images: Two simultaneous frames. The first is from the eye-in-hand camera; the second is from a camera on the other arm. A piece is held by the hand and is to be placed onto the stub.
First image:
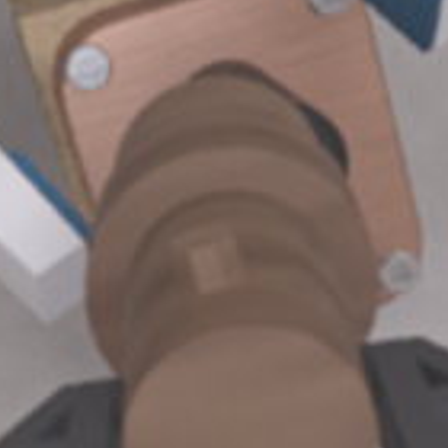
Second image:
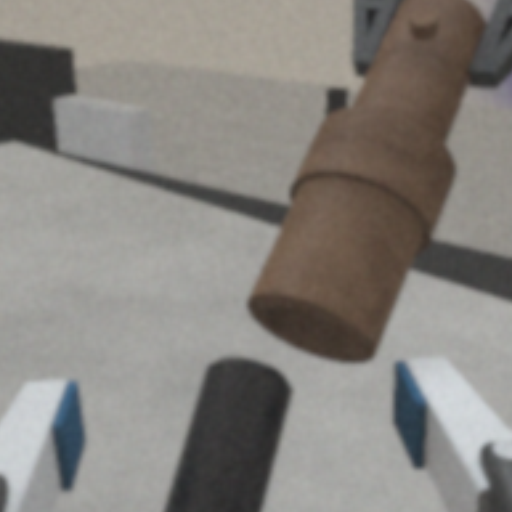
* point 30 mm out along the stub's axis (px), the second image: (292, 226)
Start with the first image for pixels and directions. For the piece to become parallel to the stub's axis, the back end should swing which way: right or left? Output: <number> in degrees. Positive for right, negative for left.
+7
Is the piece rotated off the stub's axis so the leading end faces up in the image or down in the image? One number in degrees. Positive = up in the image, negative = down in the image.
+4
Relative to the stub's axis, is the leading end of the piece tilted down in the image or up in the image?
up
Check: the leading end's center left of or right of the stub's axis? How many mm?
left, 10.0 mm
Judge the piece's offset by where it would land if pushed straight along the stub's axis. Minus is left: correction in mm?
10.0 mm
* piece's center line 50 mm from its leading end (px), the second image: (403, 112)
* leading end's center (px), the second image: (309, 331)
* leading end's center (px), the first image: (218, 179)
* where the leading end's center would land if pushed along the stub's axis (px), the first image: (207, 166)
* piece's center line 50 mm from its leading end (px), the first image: (237, 333)
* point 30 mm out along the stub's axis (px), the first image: (346, 227)
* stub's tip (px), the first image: (288, 171)
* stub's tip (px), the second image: (252, 369)
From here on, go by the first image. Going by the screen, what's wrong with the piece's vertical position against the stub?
It's high
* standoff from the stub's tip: 7.8 mm
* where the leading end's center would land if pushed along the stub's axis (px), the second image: (298, 372)
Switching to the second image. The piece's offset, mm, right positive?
8.1 mm
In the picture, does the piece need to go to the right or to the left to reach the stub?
It needs to go to the left.
